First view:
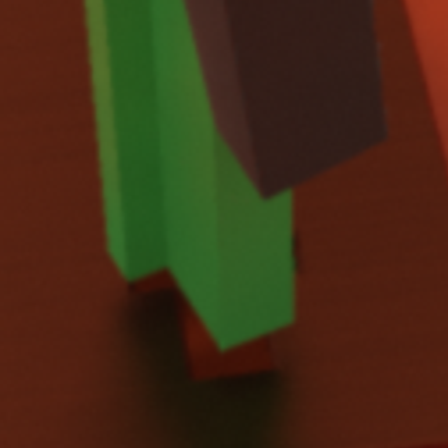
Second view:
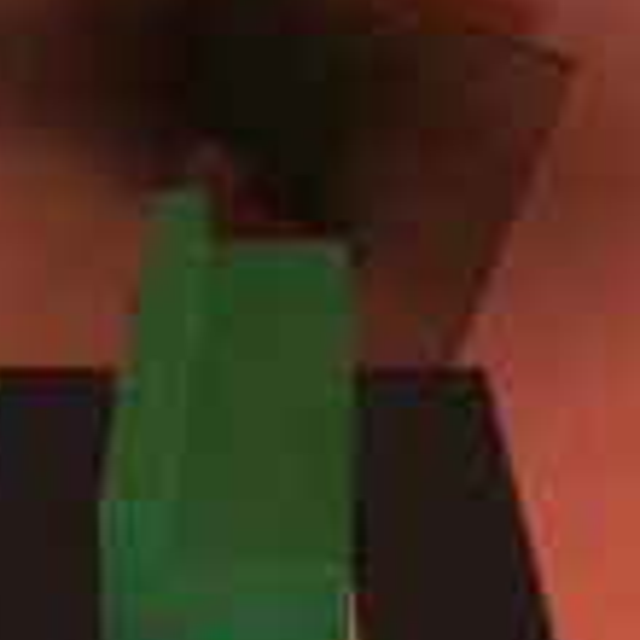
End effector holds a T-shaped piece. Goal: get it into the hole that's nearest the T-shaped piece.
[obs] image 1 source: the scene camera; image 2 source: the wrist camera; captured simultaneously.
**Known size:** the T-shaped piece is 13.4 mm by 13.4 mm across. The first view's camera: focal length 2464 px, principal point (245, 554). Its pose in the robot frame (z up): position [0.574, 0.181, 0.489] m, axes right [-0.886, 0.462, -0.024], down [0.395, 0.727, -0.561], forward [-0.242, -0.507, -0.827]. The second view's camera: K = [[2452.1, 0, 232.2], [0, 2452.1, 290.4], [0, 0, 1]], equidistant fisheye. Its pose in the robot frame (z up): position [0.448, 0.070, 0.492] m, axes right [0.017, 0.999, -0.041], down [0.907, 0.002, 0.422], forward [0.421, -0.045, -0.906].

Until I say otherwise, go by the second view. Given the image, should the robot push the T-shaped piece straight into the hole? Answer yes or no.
No. Roll the T-shaped piece 18 degrees clockwise, as seen from its tail end. Then push it straight in.
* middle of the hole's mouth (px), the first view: (222, 304)
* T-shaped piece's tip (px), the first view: (219, 278)
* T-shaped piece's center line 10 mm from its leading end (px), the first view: (216, 193)
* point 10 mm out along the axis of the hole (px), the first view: (218, 222)
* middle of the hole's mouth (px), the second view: (255, 261)
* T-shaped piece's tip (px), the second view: (253, 282)
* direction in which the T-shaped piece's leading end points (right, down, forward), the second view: [0.04, -0.41, 0.91]
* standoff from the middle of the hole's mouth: 3 mm
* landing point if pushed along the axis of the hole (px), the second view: (254, 262)
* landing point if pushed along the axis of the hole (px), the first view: (221, 305)
